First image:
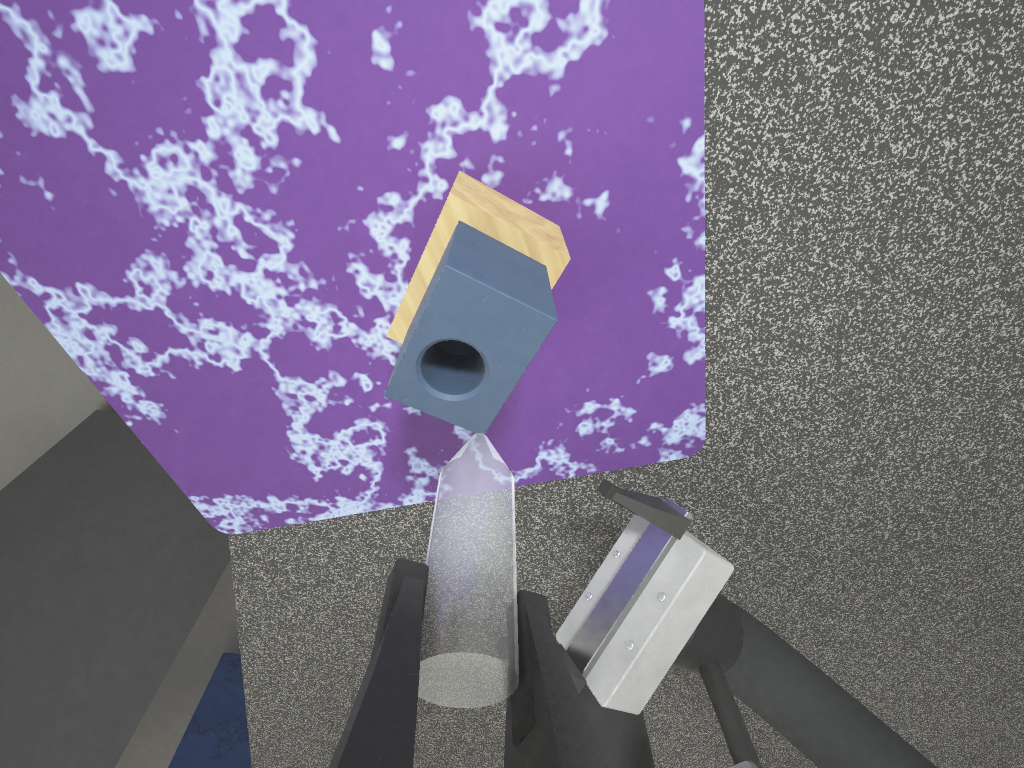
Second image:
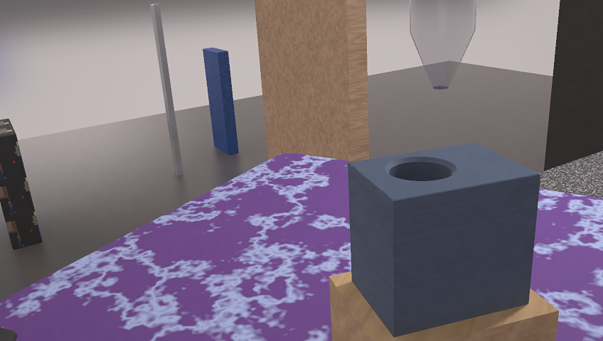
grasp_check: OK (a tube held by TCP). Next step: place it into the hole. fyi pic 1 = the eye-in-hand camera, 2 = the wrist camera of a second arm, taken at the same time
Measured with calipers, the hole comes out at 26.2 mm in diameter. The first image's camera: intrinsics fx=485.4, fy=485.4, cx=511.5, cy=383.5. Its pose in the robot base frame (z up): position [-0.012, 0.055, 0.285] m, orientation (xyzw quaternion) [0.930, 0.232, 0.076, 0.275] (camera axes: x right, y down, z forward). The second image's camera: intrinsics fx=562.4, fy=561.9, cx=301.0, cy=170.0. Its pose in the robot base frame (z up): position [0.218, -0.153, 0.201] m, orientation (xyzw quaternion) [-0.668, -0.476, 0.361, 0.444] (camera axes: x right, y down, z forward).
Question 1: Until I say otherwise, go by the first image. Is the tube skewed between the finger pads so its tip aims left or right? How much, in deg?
0°

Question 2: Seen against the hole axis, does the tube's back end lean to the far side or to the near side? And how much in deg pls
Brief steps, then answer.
Tip at x=479, y=439
50 mm back along its center line: x=471, y=562
If it were straight, that would be at x=471, y=562
The difference has a component of 0.0 px to the far side
At about 2.45 px/mm, that's 0.0 / 2.45 = 0.0 mm
Its back end leans asin(0.0 / 50) = 0° that way
=> 0°

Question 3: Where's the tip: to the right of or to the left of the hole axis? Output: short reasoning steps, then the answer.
Tip at x=479, y=439, hole at x=452, y=370
Gap along the axis ≈ 36.7 mm
Pushed straight in, it lands at x=483, y=382
Its miss has a component of 31.8 px right
Scale that way ≈ 2.47 px/mm
Offset = 31.8 / 2.47 = 12.9 mm
=> Right

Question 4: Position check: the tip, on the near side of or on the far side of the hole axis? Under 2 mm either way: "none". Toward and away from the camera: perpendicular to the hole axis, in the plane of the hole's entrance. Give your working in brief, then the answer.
The first image: tip at x=479, y=439, hole at x=452, y=370
The second image: tip at x=440, y=87, hole at x=420, y=168
Let g be the gap along the axis, d the offset away from the first image's camera, and s the offset to the right in the first image
s ≈ 12.9 mm
In the first image it looks 21.9 mm out along the axis: 0.53 g + 0.85 d - 0.05 s = 21.9
In the second image it looks 30.5 mm out along the axis: 0.94 g - 0.26 d - 0.23 s = 30.5
Solving: g = 36.6 mm, d = 3.7 mm
=> Far side
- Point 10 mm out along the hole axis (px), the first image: x=450, y=384
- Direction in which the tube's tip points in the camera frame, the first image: [-0.01, -0.55, 0.84]
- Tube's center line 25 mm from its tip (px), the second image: x=442, y=19
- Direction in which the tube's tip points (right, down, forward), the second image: [0.06, 0.94, 0.35]
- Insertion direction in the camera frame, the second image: [0.06, 0.94, 0.35]
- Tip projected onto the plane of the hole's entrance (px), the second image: x=438, y=178

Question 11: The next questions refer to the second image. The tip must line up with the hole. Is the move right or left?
Left
